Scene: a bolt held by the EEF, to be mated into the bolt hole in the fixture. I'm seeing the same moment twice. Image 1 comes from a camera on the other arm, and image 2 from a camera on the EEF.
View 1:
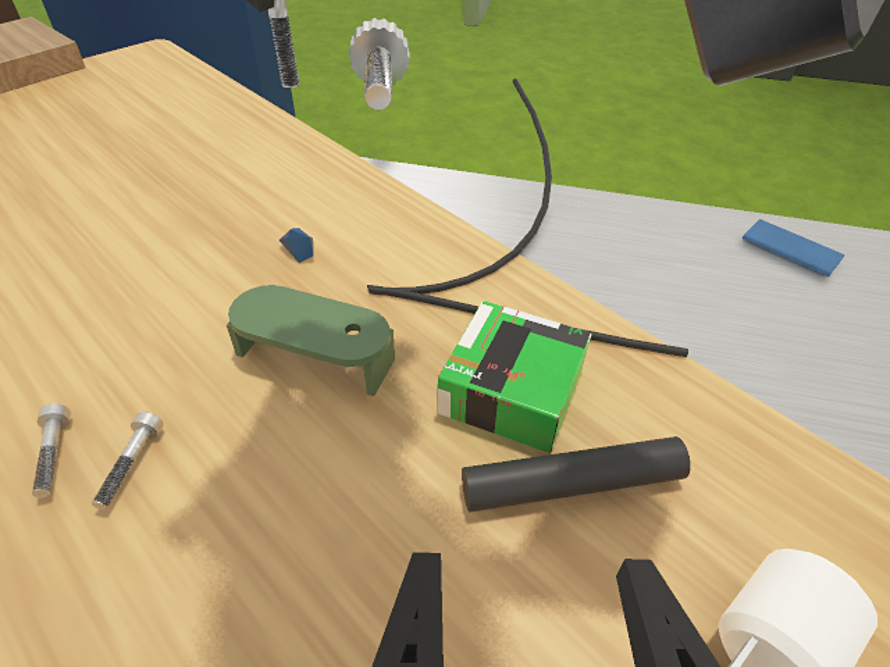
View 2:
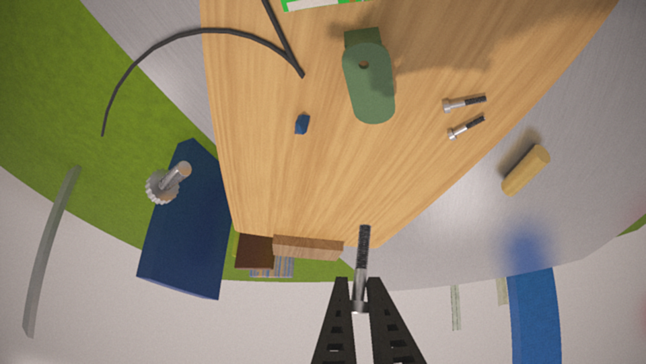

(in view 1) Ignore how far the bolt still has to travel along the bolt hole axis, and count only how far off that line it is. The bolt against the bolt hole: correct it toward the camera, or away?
toward the camera

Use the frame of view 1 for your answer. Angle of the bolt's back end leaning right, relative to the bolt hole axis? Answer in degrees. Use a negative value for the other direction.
-1

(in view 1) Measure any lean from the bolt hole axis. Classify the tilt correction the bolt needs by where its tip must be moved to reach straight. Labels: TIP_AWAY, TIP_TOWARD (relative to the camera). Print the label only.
TIP_AWAY

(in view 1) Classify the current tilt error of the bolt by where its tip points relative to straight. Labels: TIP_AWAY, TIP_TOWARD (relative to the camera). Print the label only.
TIP_TOWARD

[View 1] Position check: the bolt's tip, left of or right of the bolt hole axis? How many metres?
Left, 0.008 m

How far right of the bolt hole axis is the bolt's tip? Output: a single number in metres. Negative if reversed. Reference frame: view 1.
-0.008

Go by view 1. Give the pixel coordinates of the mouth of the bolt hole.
(352, 329)

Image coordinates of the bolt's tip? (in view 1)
(291, 85)

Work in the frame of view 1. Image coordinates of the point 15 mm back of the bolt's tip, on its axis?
(280, 25)

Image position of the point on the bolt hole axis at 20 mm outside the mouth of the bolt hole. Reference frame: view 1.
(347, 288)

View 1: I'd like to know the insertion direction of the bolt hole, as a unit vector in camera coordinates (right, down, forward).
[-0.02, 0.70, 0.72]

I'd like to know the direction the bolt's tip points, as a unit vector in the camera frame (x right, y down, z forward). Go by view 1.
[0.03, 0.79, 0.61]

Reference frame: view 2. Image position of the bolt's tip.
(365, 225)

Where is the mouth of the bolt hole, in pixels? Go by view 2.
(363, 64)

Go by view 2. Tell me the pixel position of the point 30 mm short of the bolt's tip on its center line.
(357, 303)

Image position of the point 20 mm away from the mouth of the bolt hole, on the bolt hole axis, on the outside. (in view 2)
(366, 87)

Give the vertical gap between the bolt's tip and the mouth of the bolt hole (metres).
0.087 m

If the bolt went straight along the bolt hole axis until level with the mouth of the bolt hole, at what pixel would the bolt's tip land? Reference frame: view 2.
(359, 82)

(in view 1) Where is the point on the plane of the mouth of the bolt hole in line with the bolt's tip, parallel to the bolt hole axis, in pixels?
(329, 313)
